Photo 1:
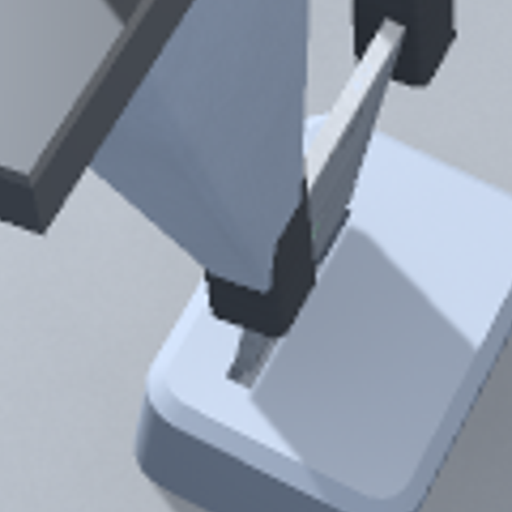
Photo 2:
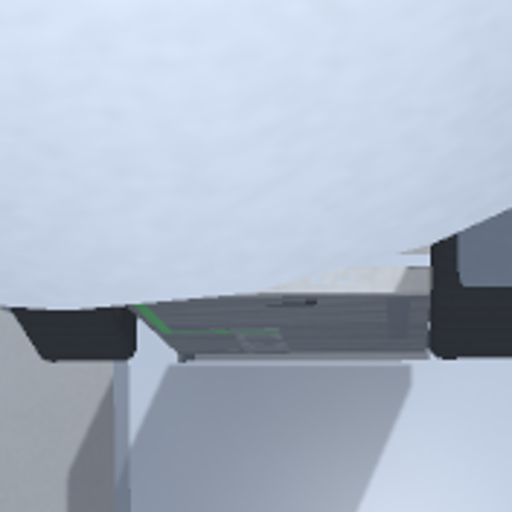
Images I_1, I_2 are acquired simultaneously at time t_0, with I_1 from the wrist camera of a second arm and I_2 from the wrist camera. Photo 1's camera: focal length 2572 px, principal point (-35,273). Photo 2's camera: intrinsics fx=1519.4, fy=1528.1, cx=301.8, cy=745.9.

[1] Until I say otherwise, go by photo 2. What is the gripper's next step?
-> It's lined up and straight, so push it straight in.
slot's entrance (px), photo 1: (289,292)
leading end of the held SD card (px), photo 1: (292,282)
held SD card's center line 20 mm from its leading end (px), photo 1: (322,180)
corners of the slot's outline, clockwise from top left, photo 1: (327,199), (352,211), (250,390), (224,377)
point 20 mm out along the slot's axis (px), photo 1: (319,192)
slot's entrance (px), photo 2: (302,345)
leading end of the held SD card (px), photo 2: (301,342)
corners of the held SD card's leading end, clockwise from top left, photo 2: (178,332), (425,330), (425,352), (178,354)
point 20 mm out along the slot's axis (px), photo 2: (288,312)
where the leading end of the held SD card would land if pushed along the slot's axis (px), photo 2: (302,345)
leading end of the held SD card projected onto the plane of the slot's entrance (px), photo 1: (289,292)
